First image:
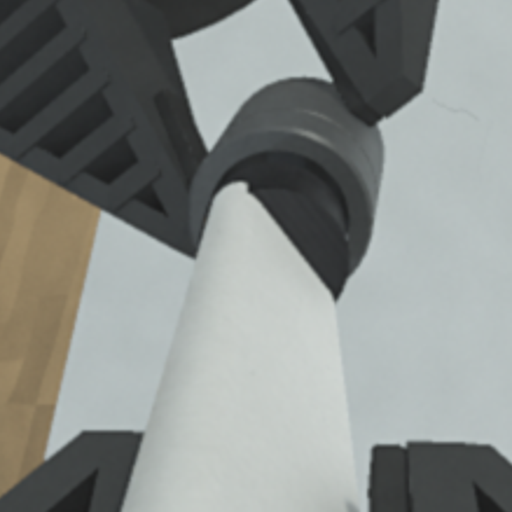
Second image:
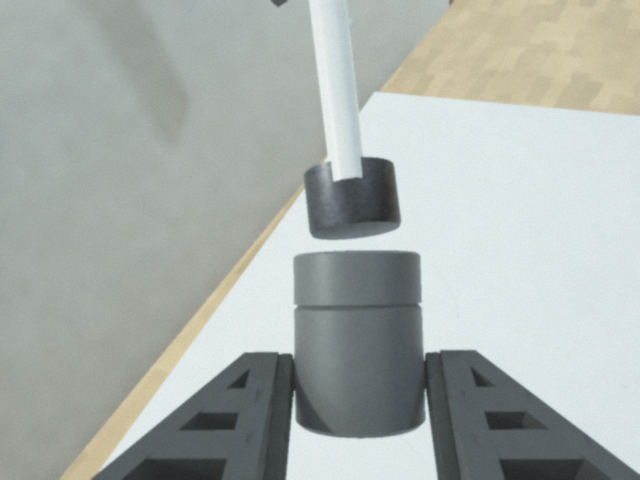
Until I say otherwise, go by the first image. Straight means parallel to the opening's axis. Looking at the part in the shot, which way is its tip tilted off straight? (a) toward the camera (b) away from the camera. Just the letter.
b
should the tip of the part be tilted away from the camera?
no
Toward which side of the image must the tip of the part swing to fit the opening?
Right
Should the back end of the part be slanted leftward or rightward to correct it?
It should be slanted leftward.
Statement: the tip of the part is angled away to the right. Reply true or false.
false
